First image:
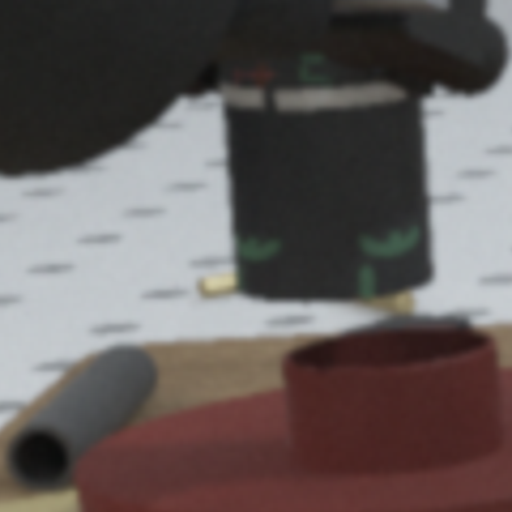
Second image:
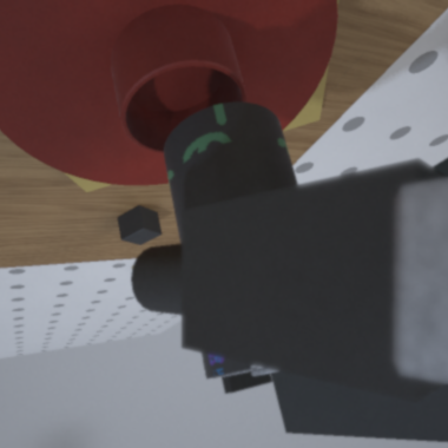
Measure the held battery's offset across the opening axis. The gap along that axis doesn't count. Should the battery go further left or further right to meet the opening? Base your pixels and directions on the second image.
left
